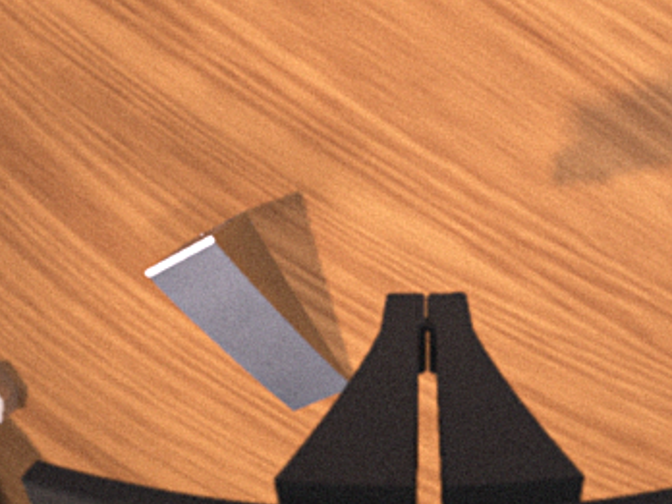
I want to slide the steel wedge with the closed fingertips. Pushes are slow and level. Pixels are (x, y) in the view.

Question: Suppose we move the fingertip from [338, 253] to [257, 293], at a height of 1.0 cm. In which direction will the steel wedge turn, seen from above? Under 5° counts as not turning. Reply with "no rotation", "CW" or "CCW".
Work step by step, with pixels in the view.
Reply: In the view, it goes mostly left.
The center of mass is at [244, 302]. Projected to the push's height, it's at [247, 298].
The push's line passes through the center of mass.
Pushing left, through the center of mass, slides it with almost no turn.
Answer: no rotation
